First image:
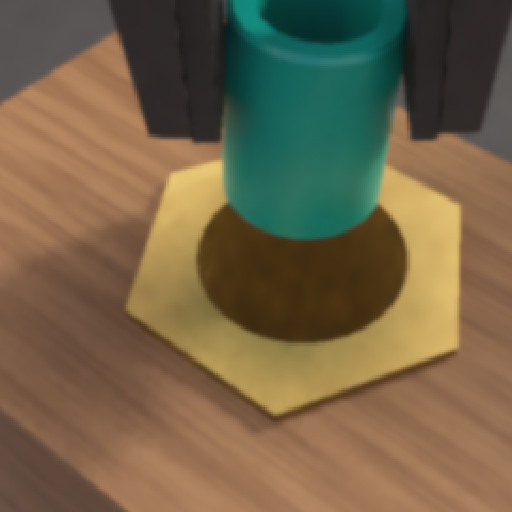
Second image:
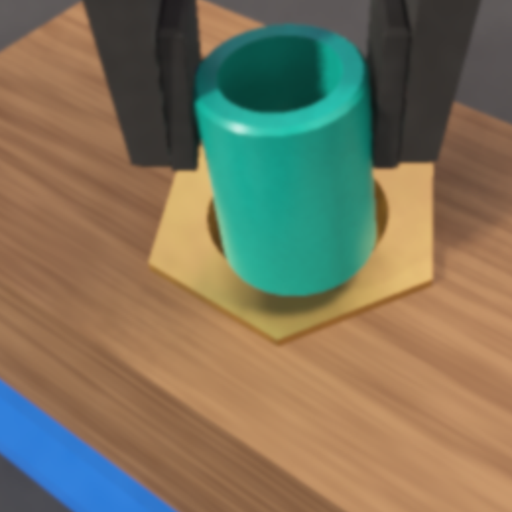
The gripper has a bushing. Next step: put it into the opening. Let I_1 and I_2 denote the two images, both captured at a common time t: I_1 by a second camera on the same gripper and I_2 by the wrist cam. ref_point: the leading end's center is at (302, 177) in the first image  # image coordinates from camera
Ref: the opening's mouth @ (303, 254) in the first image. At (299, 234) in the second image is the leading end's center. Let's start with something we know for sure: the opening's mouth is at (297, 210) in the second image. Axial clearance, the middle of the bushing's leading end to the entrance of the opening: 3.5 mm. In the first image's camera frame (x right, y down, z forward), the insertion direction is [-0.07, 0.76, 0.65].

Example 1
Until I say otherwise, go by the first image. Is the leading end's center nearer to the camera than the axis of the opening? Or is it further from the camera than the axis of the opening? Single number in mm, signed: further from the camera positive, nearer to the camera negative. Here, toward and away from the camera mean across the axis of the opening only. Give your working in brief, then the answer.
The first image: leading end at (302, 177), opening at (303, 254)
The second image: leading end at (299, 234), opening at (297, 210)
Let g be the gap along the axis, d the offset away from the first image's camera, and s the offset to the right in the first image
s ≈ -0.4 mm
In the first image it looks 7.4 mm out along the axis: 0.64 g + 0.77 d = 7.4
In the second image it looks -2.4 mm out along the axis: 0.69 g - 0.72 d + 0.04 s = -2.4
Solving: g = 3.5 mm, d = 6.7 mm
Answer: 6.7
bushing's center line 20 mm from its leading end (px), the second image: (280, 82)
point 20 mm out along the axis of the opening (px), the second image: (289, 67)
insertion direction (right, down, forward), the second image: [0.02, 0.76, 0.65]
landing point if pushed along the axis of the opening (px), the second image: (301, 257)
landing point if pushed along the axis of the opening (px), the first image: (301, 202)

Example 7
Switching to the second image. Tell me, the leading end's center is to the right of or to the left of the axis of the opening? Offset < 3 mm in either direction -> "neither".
neither
